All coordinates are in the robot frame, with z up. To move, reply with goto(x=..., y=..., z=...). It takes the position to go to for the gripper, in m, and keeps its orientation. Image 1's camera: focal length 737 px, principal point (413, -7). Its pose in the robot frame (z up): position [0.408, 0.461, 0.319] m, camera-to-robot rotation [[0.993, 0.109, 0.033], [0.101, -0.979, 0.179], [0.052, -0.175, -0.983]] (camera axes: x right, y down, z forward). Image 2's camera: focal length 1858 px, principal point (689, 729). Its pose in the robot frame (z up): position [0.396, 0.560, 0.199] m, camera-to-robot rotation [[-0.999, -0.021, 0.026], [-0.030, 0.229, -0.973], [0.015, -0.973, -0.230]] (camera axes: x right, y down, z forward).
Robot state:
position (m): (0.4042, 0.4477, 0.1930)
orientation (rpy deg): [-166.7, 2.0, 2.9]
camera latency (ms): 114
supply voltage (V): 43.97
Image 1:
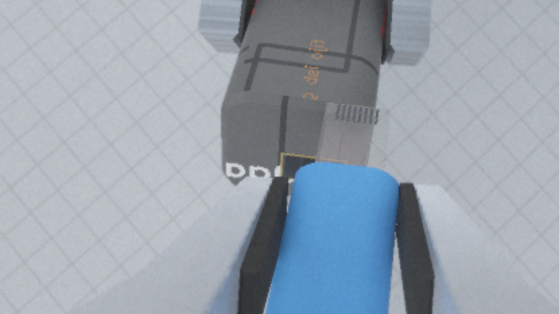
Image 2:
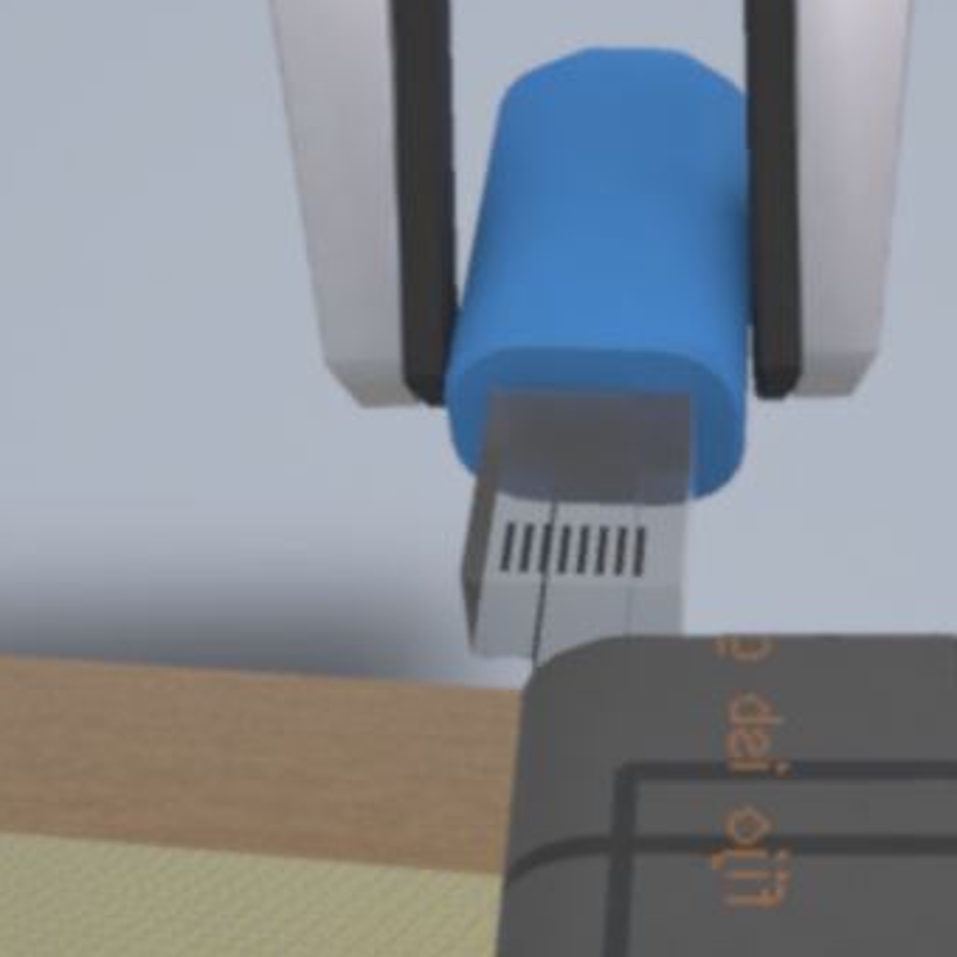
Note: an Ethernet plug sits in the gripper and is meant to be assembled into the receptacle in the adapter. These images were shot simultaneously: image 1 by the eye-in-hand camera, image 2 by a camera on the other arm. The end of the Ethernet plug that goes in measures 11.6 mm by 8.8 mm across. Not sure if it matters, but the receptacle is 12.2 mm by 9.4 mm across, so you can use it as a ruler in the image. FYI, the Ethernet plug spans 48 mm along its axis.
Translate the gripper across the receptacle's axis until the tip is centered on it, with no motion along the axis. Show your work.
Now at (0.4042, 0.4477, 0.1930)
Move by (-0.0079, -0.0115, -0.0130)
x: 0.4042 - 0.0079 = 0.3963
y: 0.4477 - 0.0115 = 0.4362
z: 0.1930 - 0.0130 = 0.1800
=> goto(x=0.3963, y=0.4362, z=0.1800)
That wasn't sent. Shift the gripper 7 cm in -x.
goto(x=0.3342, y=0.4477, z=0.1930)
